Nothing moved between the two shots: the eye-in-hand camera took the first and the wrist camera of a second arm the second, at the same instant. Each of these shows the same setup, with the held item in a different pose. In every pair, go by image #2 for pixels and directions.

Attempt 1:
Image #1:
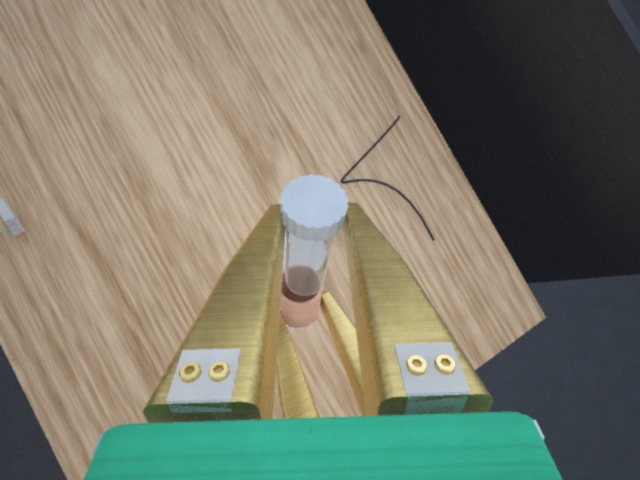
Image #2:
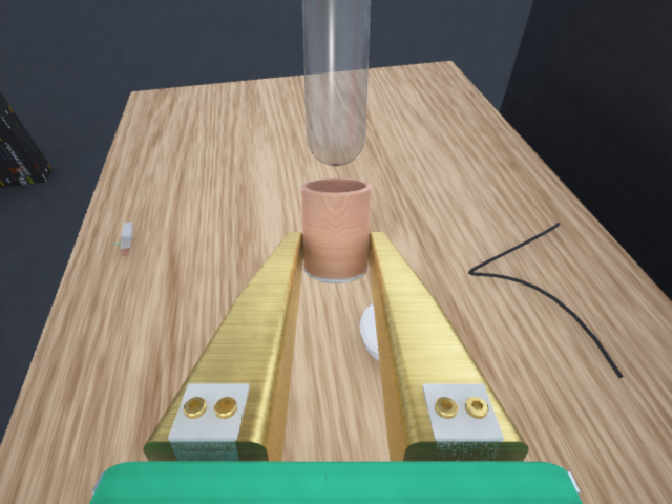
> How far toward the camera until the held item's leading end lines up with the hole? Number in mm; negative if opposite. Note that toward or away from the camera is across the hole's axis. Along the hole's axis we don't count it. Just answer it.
-7.0
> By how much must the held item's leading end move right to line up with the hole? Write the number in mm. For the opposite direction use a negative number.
0.1
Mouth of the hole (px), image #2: [335, 185]

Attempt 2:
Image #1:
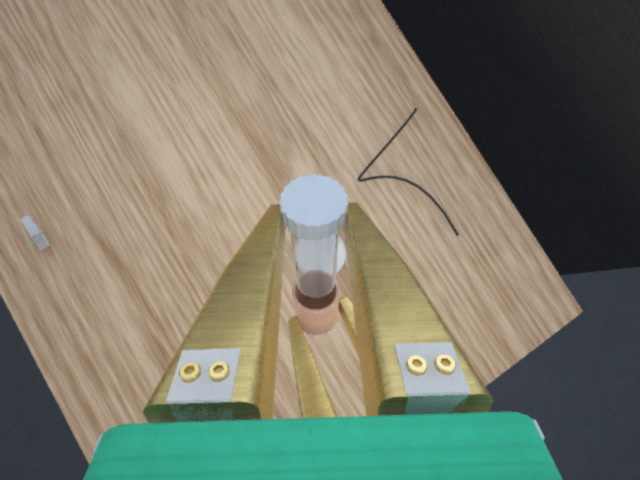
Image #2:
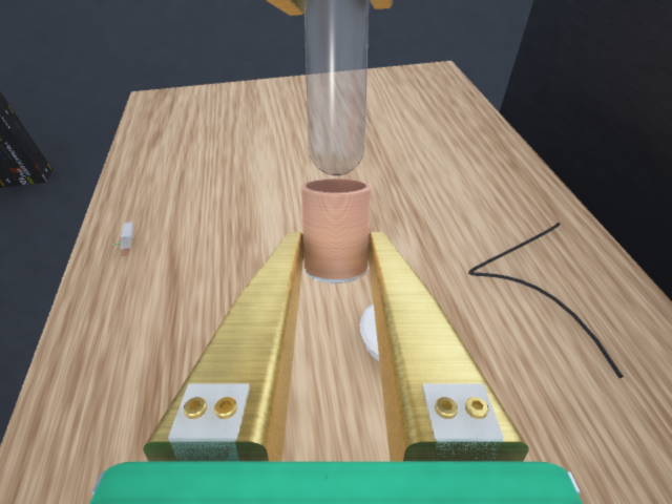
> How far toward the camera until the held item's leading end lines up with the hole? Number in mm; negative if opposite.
-0.2
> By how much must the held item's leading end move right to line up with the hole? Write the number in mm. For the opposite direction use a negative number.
-0.2
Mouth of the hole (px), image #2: [335, 185]

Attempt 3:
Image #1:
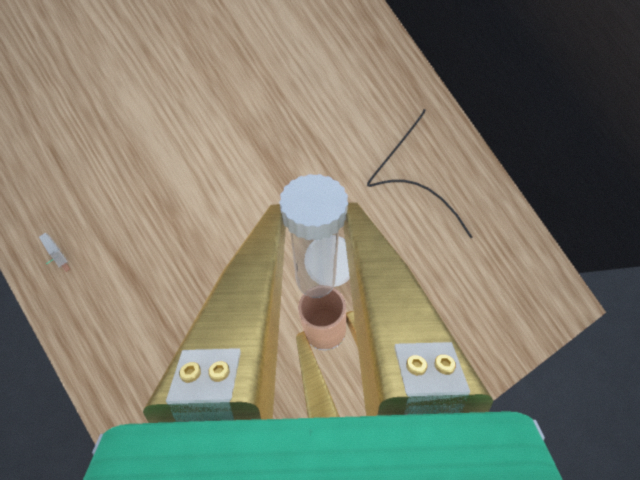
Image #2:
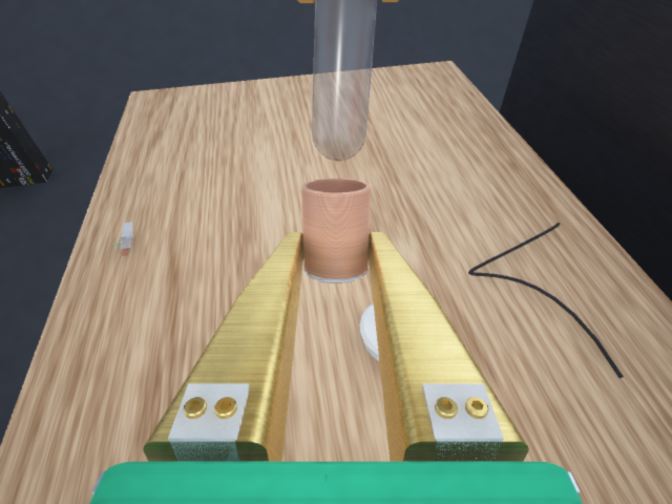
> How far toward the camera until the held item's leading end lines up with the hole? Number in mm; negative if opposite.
10.9
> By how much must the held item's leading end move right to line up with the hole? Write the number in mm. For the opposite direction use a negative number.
-0.8
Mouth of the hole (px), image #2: [335, 185]
